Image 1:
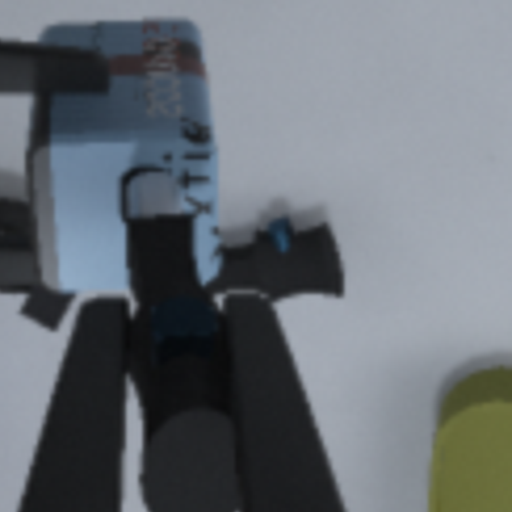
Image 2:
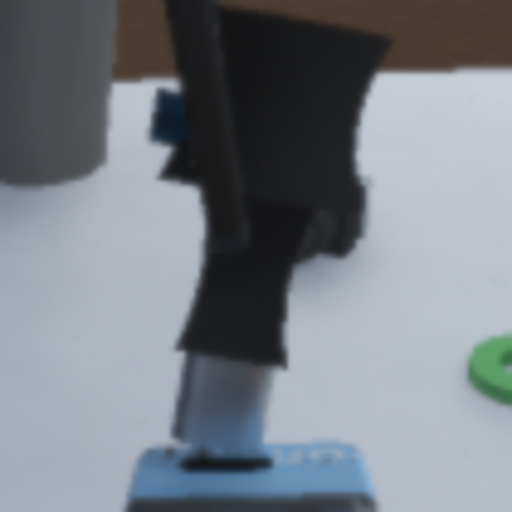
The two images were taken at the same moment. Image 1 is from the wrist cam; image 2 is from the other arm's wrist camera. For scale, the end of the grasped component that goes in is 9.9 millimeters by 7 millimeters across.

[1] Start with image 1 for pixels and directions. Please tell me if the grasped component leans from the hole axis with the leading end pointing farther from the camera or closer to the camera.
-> closer
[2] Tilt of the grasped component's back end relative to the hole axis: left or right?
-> right
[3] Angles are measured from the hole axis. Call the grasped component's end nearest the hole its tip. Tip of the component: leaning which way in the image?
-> Left
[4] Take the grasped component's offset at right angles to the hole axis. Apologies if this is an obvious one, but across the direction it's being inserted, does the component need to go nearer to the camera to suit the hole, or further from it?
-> further
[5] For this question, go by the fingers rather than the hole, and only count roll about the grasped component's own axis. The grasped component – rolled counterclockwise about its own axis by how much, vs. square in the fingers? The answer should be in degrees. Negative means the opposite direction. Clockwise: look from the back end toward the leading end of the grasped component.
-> 0
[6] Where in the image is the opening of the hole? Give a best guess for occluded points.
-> (146, 198)
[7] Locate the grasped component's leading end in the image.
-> (153, 198)
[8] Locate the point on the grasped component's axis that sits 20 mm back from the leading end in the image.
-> (170, 305)
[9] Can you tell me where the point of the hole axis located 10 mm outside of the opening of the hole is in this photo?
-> (147, 237)
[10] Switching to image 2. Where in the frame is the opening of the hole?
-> (226, 463)
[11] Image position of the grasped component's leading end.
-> (215, 444)
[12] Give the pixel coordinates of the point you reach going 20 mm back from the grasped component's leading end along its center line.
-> (247, 262)
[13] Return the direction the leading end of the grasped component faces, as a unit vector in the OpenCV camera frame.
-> [-0.17, 0.98, 0.05]
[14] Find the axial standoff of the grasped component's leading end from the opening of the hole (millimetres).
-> 2.0
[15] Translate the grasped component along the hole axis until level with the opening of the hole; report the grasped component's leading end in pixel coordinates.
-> (215, 461)
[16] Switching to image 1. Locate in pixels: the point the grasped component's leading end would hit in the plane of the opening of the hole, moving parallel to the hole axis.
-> (153, 191)
